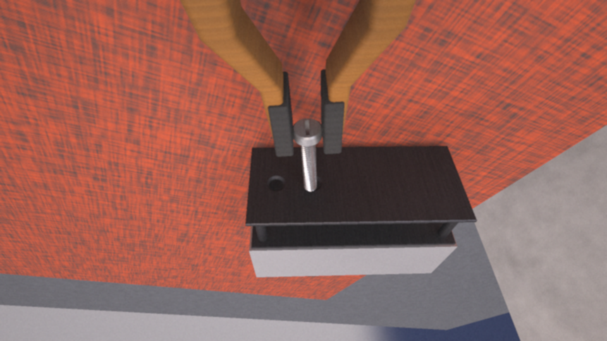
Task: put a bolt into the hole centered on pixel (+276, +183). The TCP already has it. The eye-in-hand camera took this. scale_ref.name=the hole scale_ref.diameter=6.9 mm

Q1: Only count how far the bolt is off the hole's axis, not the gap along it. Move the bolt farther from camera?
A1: Yes
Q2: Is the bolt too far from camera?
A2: No
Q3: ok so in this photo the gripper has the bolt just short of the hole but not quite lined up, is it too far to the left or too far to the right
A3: too far to the right
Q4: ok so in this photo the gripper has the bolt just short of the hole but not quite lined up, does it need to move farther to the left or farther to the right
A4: farther to the left
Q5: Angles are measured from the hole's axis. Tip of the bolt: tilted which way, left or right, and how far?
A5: 4° to the right
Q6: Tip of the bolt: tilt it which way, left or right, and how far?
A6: 4° to the left
